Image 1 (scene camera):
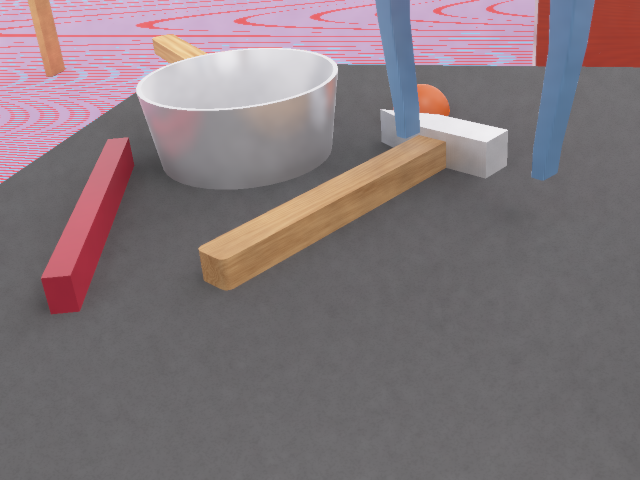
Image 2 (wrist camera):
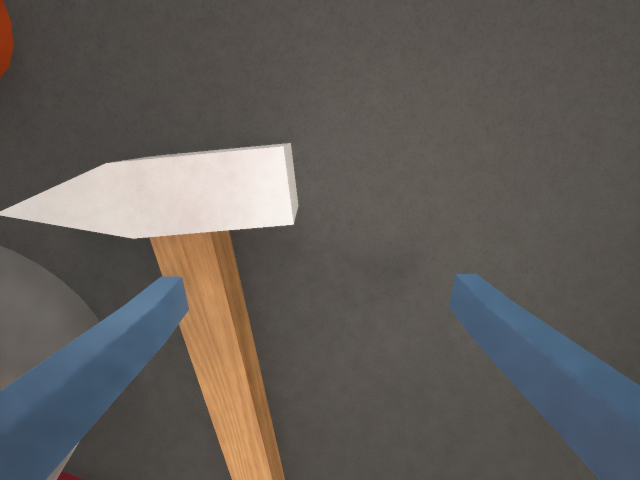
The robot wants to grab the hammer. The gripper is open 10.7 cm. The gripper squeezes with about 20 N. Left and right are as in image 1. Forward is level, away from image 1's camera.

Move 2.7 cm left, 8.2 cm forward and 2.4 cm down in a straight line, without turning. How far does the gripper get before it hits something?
About 5.5 cm
